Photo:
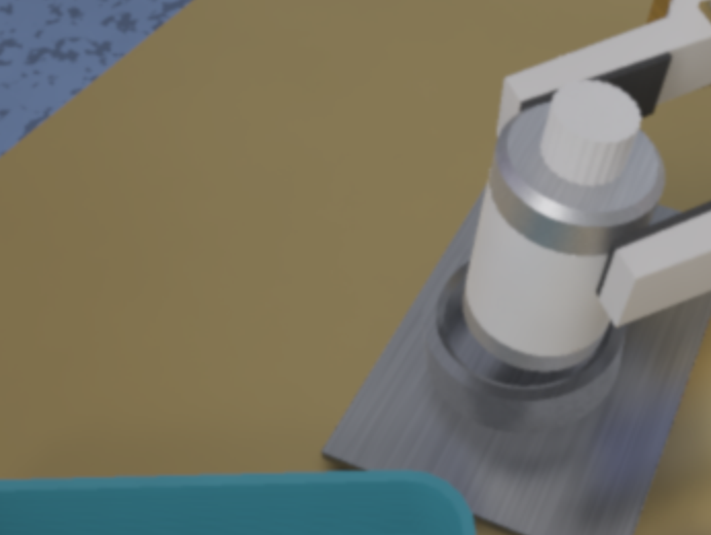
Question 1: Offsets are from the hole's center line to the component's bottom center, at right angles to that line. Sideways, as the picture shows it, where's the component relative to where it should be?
Too far right

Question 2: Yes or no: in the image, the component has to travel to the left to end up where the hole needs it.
Yes

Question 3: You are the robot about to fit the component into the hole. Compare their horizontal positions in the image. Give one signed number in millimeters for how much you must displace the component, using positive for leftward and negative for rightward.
+2 mm

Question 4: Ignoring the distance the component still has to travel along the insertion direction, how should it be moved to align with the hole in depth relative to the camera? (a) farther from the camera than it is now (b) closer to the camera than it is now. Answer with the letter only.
a

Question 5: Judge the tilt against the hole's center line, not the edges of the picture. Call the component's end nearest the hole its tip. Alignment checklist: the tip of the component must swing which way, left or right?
right

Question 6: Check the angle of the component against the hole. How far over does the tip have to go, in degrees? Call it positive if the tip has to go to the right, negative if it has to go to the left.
+8°
